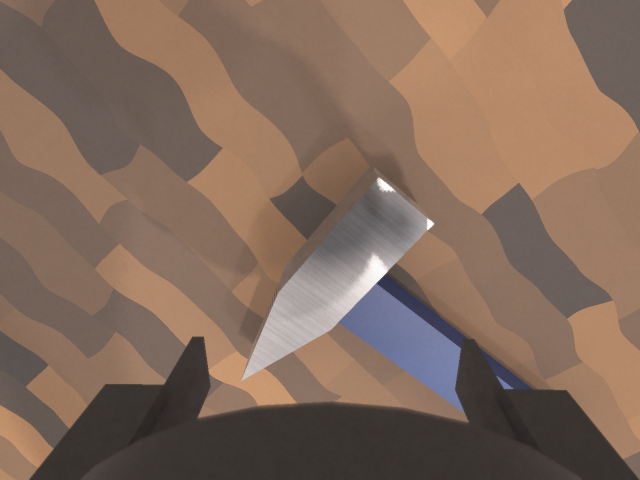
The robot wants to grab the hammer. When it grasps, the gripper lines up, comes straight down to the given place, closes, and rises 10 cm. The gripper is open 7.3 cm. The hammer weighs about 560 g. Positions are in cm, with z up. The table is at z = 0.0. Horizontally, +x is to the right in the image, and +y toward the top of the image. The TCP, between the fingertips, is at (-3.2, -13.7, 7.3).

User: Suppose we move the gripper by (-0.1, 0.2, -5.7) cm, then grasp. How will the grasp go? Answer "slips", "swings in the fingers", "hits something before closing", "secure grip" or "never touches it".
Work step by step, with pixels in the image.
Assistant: Open fingertips: (246, 272) and (414, 272)
Their height above the table: 1.6 cm
Way in: clear.
The fingers overlap it by 1.2 cm from their tips.
Width at the pads: 4.9 cm
Once gripped, the pads press on it about 30° from head-on.
Weight: about 560 g
Center of mass: (344, 278), 0.5 cm horizontally from the middle of where it's gripped
The pads can hold that.
Answer: secure grip
